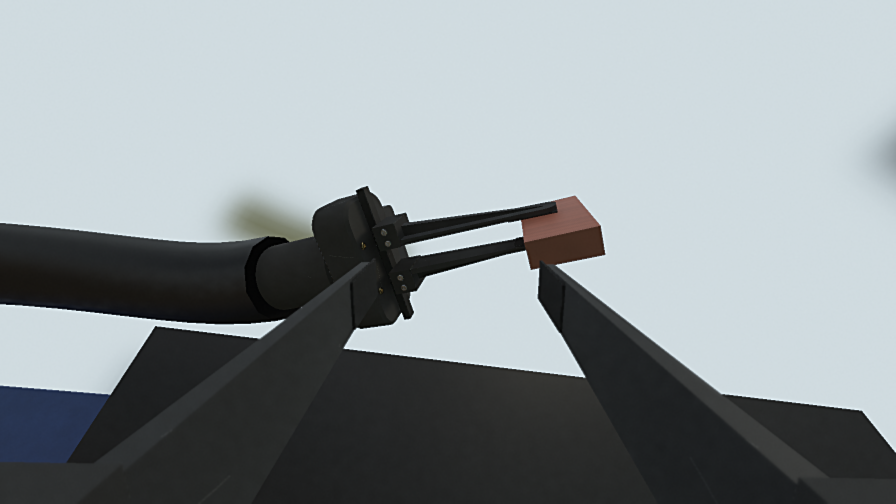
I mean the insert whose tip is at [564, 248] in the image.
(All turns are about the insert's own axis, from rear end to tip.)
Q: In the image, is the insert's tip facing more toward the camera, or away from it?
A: Toward
